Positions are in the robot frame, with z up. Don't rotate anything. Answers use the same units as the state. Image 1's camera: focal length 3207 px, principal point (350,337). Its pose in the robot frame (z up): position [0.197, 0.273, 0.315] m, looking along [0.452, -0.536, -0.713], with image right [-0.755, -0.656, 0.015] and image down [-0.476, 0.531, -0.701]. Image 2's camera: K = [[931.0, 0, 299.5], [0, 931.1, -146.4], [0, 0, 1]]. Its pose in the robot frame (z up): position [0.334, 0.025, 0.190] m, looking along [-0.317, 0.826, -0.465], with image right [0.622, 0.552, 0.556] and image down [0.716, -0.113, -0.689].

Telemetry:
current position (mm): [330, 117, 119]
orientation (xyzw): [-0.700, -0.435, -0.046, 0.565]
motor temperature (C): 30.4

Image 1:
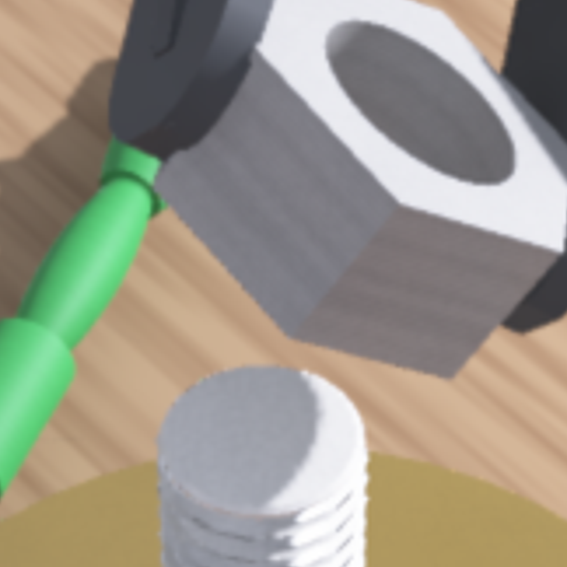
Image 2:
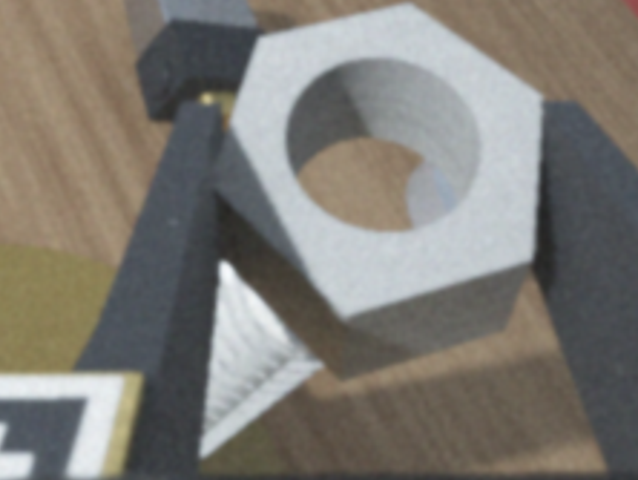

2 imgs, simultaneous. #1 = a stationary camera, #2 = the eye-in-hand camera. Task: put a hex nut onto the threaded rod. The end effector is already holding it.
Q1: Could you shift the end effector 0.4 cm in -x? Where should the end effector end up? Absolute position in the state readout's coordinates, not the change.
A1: [326, 117, 119]
